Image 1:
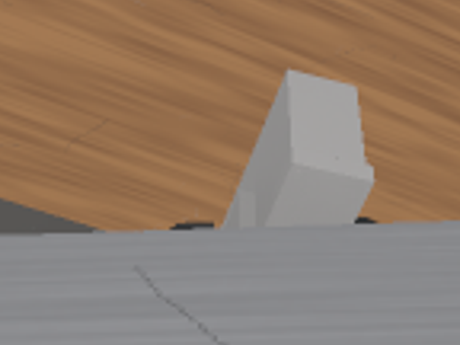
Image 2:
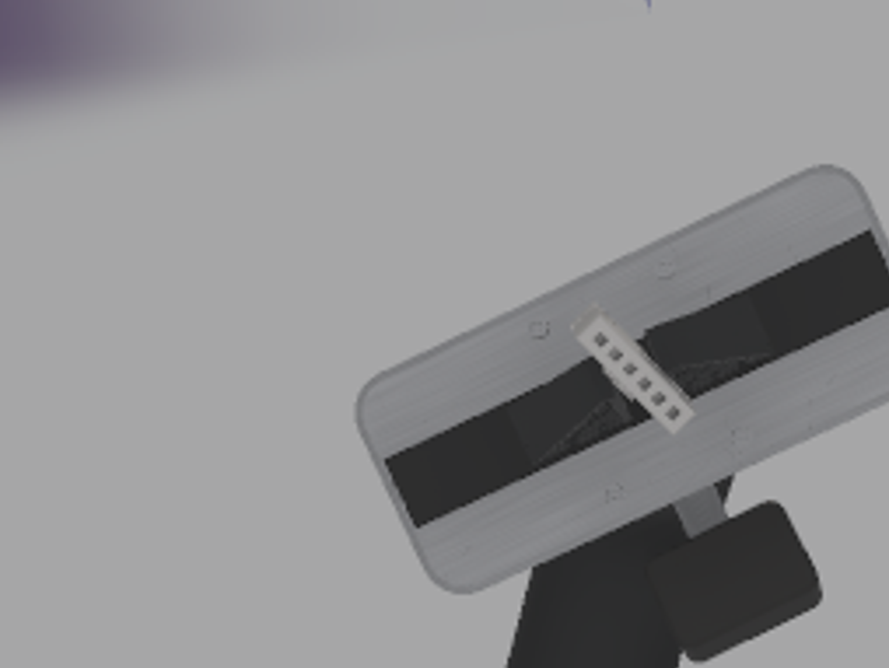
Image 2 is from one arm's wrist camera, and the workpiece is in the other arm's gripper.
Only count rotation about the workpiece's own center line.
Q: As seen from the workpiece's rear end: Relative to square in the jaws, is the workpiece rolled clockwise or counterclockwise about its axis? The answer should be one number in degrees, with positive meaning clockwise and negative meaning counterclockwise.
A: 19
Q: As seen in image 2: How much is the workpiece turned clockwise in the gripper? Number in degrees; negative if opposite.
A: -19
